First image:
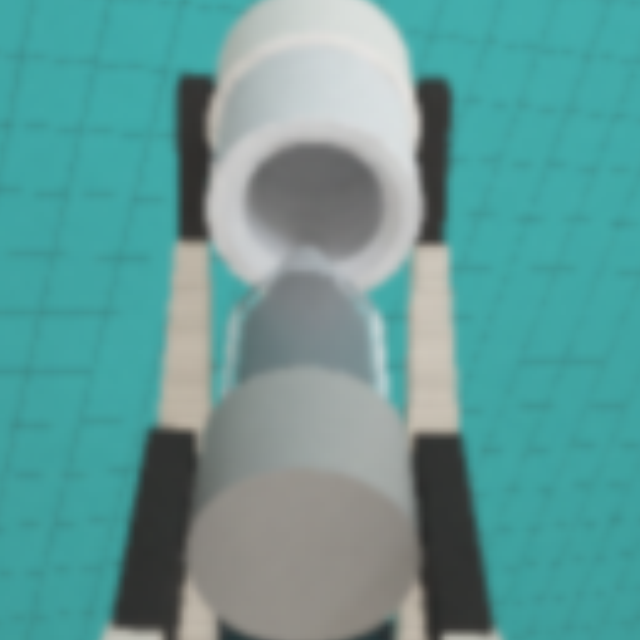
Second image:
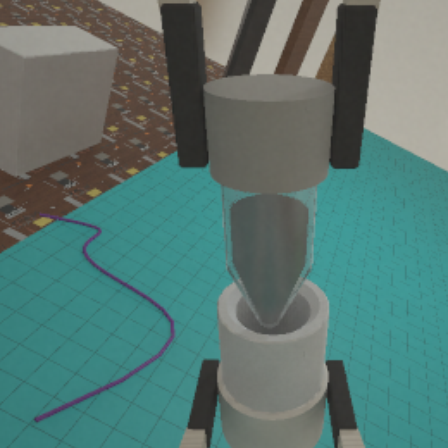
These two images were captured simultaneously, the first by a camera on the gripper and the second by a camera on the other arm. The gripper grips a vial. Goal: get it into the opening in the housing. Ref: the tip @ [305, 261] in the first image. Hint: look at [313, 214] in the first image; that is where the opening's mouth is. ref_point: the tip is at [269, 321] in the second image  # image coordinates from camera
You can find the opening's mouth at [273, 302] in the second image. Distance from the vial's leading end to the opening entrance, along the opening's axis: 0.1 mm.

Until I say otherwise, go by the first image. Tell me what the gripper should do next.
Shift the vial 0.9 mm to the right and 6.9 mm toward the viewer. Then guide it straight in.
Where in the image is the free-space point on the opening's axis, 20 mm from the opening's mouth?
[313, 304]
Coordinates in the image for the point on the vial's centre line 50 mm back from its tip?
[303, 555]
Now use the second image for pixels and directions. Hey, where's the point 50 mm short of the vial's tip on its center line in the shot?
[269, 90]
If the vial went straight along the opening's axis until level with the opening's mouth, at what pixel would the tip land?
[269, 321]
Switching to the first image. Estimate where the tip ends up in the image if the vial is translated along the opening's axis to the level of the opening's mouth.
[305, 260]
